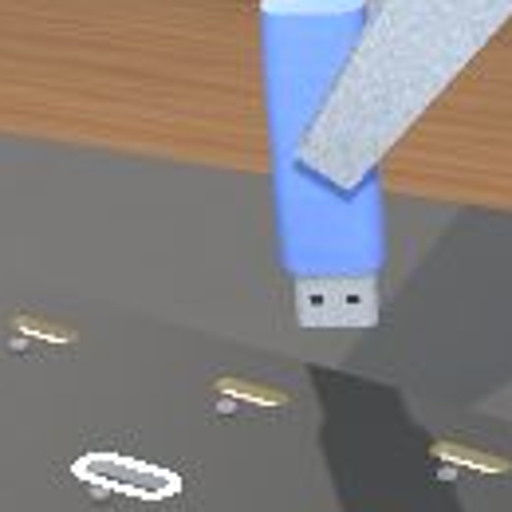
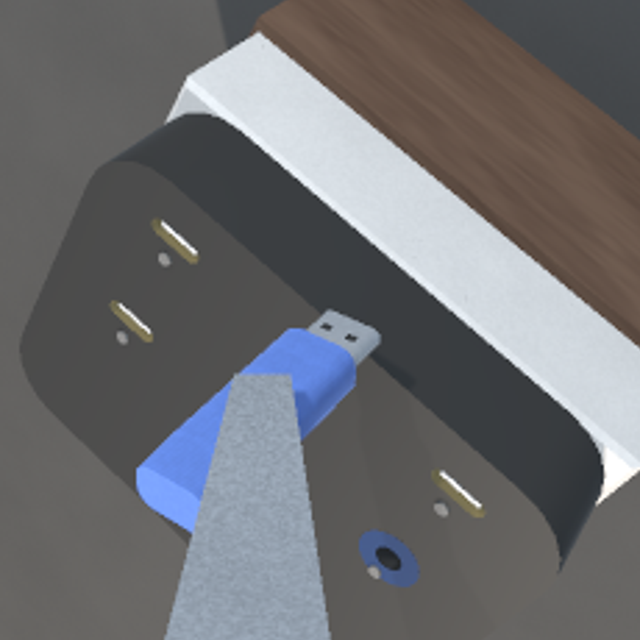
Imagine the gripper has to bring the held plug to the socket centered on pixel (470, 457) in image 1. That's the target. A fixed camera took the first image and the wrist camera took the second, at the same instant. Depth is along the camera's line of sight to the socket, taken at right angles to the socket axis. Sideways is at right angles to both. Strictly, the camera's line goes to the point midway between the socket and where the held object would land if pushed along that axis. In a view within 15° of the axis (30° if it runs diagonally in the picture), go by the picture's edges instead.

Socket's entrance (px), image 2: (457, 493)
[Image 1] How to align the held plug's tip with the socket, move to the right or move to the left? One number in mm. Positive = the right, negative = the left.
13
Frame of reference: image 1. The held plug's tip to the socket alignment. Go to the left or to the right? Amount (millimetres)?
Right, 13 mm
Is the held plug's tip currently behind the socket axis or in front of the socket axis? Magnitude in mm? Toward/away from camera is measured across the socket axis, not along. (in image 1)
Behind, 24 mm
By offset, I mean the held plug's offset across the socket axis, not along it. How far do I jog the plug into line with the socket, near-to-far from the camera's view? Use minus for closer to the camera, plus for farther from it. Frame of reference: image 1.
-24 mm
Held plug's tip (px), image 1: (338, 323)
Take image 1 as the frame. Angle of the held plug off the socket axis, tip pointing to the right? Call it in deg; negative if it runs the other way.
4
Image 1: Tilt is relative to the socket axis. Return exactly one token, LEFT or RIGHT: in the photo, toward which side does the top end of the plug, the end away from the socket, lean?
LEFT
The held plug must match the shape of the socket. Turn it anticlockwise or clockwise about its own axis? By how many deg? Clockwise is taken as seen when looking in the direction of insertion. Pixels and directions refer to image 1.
Clockwise, 28°
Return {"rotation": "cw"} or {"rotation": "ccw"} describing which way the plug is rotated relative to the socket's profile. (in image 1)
{"rotation": "ccw"}
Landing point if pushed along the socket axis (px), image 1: (338, 344)
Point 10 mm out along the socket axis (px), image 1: (471, 364)
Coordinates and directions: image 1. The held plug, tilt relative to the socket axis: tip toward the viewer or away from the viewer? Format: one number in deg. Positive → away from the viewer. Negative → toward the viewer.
1
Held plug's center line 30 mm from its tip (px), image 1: (316, 46)
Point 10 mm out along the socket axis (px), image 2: (423, 545)
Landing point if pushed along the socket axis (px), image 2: (363, 316)
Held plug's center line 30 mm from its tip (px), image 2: (200, 473)
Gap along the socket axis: 2 mm
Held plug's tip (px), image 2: (353, 326)
